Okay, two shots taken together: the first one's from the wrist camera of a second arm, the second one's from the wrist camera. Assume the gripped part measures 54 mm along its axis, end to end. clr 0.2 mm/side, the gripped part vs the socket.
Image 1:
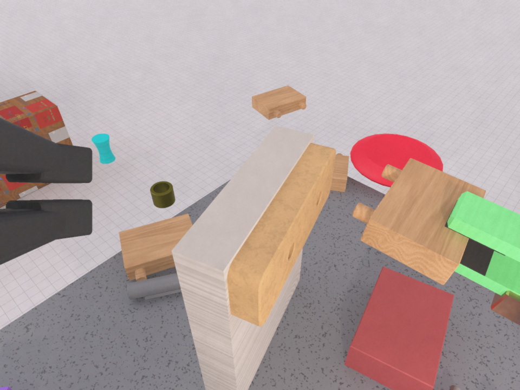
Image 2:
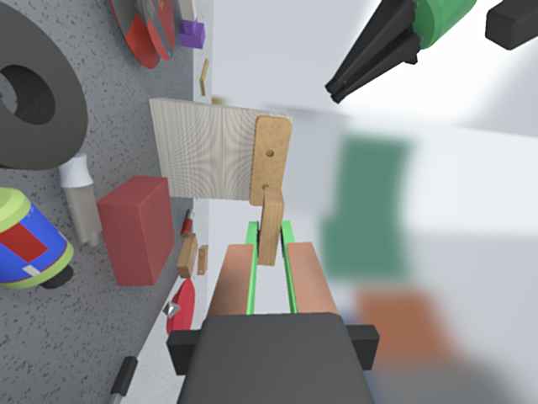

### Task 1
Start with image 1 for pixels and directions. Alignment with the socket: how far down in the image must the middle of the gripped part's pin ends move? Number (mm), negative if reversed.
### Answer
28.2
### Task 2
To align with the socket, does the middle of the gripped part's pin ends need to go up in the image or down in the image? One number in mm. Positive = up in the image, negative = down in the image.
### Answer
-28.2
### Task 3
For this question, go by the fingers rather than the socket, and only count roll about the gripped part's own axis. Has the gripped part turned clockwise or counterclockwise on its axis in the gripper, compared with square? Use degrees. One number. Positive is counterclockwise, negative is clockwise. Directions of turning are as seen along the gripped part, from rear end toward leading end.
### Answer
-9.0
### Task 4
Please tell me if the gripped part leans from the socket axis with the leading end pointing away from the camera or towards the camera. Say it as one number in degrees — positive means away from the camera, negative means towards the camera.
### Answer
3.0
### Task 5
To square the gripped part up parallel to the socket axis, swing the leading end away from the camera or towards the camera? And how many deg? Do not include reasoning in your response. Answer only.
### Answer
towards, 3.0°
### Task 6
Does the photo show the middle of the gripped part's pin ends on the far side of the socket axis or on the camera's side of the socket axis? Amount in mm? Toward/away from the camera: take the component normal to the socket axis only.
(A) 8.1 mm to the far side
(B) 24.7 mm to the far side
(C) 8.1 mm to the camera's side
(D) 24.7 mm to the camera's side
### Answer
B
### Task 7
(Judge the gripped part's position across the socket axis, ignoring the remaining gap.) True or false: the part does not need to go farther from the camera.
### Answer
True
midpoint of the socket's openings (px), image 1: [306, 223]
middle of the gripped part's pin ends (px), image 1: [370, 188]
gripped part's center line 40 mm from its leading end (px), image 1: [440, 221]
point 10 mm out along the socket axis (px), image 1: [324, 228]
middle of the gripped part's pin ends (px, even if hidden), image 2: [269, 210]
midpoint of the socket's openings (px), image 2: [267, 171]
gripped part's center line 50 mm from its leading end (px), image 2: [269, 234]
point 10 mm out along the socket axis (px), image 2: [268, 175]
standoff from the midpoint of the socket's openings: 24.8 mm
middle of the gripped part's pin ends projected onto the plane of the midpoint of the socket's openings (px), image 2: [267, 199]
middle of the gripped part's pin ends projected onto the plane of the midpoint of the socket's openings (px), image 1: [328, 177]
